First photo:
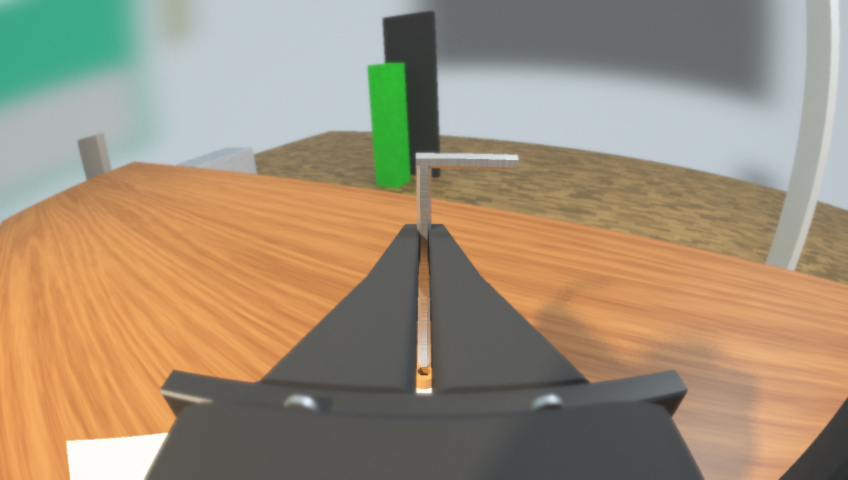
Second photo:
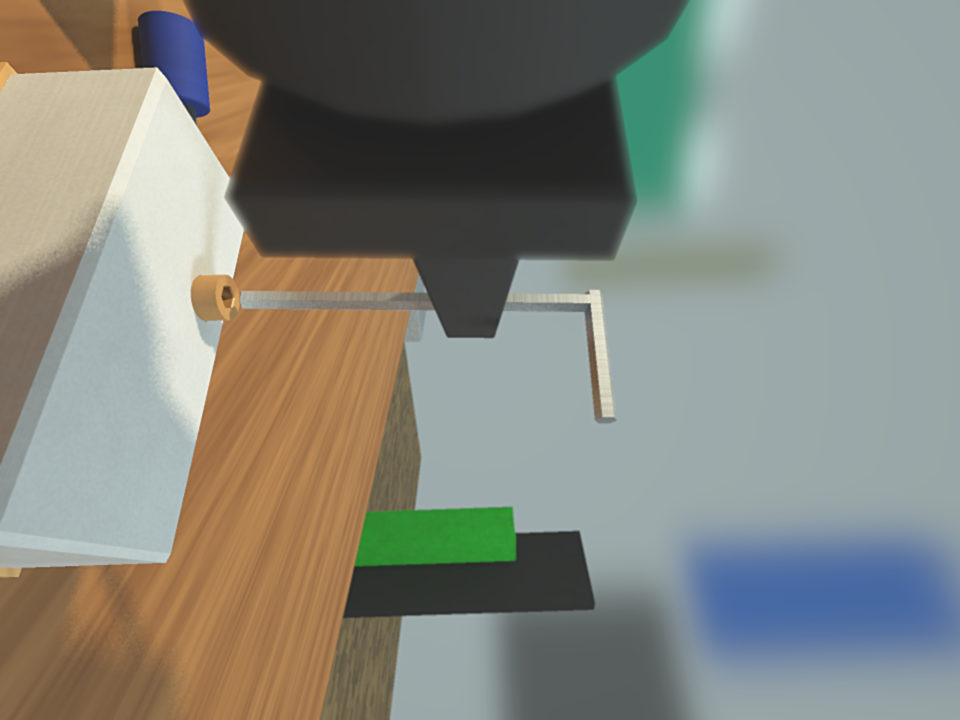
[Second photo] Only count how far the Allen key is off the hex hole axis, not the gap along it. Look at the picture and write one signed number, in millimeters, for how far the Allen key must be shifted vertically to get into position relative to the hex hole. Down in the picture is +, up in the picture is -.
-0.7 mm
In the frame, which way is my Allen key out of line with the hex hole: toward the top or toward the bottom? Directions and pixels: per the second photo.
bottom
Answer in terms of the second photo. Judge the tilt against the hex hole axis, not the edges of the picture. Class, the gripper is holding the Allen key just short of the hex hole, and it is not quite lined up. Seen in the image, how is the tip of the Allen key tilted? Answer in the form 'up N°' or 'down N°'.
up 3°
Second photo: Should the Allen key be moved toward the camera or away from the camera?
toward the camera
